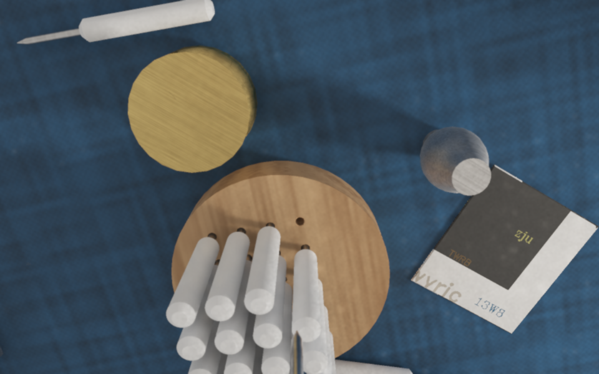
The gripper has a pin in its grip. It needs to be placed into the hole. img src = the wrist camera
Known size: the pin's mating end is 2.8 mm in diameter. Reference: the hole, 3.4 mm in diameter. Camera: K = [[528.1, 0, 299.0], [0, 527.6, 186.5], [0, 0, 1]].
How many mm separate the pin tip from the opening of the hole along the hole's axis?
73 mm
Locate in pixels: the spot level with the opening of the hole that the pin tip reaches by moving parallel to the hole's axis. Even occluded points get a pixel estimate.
(298, 222)
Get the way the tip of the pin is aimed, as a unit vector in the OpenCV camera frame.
[-0.01, -0.34, 0.94]
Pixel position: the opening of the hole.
(299, 221)
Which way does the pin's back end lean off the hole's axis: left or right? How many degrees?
Right, 1 degree
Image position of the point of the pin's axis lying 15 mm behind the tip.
(297, 370)
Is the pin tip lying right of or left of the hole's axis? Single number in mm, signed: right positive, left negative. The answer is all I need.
0
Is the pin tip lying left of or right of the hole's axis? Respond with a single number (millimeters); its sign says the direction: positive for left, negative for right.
0
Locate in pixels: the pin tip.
(296, 330)
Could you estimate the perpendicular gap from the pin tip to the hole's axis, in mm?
0 mm
